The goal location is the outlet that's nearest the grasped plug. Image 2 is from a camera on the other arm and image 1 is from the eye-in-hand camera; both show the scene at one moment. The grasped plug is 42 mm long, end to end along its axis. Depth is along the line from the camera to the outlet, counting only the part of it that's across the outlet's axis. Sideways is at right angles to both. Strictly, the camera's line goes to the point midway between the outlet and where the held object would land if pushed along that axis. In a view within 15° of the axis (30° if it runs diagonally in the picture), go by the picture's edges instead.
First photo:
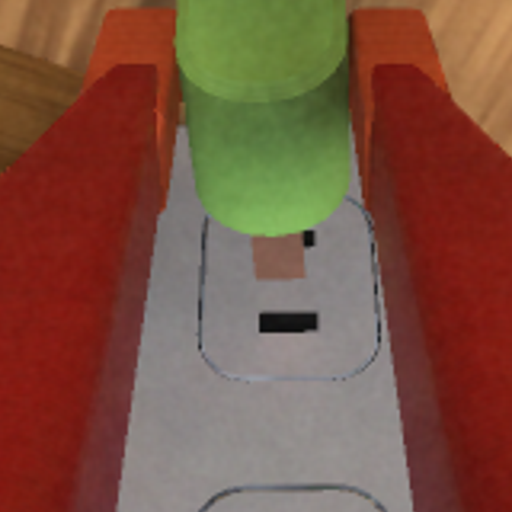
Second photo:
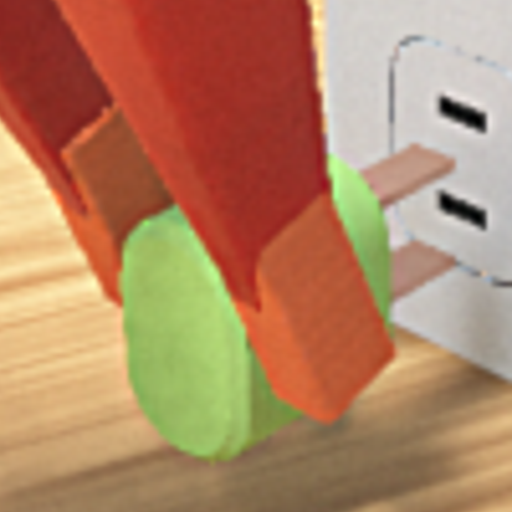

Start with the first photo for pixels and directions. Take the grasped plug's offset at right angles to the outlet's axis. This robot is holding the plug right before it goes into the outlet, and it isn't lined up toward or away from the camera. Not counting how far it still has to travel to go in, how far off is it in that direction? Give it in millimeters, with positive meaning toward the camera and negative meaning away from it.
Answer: -3 mm
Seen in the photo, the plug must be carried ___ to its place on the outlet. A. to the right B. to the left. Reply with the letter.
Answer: A
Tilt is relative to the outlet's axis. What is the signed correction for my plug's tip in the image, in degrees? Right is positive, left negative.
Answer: -2.1°
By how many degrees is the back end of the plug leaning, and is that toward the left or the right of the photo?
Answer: 2.1°, toward the left.
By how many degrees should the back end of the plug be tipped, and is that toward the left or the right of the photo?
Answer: 2.1°, toward the right.
